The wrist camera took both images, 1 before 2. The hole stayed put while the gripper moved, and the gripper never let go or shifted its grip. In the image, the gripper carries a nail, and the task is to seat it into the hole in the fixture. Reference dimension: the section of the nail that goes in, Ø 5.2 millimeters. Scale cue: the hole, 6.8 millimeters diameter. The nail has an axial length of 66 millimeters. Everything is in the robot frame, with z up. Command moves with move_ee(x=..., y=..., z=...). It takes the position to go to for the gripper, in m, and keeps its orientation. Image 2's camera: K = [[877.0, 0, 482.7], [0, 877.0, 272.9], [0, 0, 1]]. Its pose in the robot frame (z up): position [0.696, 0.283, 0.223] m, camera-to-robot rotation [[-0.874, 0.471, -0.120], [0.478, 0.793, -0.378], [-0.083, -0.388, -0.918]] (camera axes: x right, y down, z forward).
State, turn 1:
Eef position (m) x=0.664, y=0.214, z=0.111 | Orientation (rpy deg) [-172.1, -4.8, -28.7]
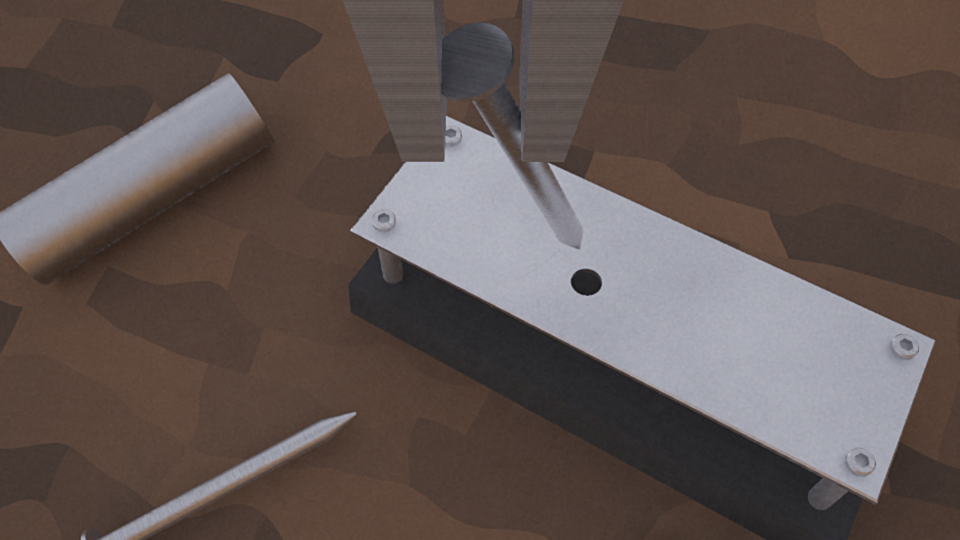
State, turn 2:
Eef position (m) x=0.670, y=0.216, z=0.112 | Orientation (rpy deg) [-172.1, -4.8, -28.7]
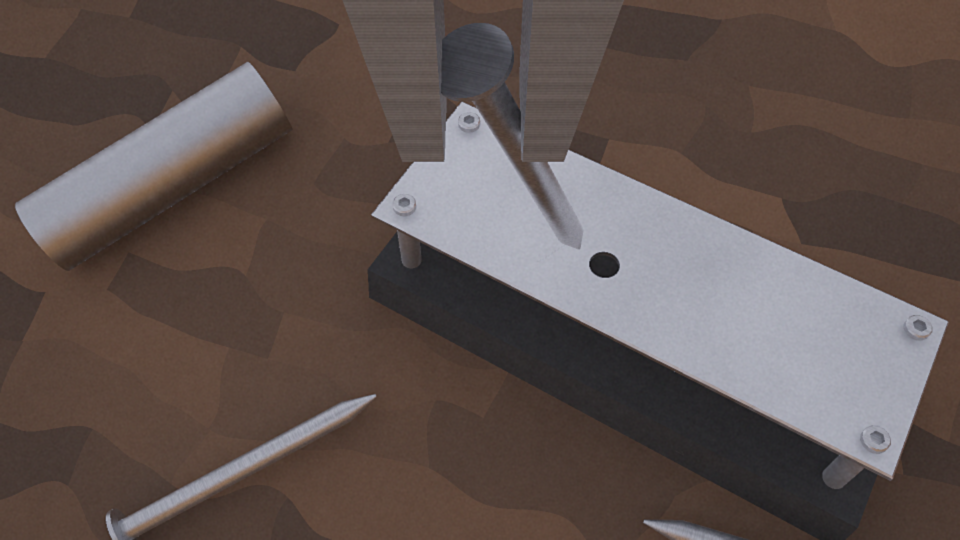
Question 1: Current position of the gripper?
x=0.670, y=0.216, z=0.112
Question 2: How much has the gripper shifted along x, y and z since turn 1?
x=0.006, y=0.002, z=0.001
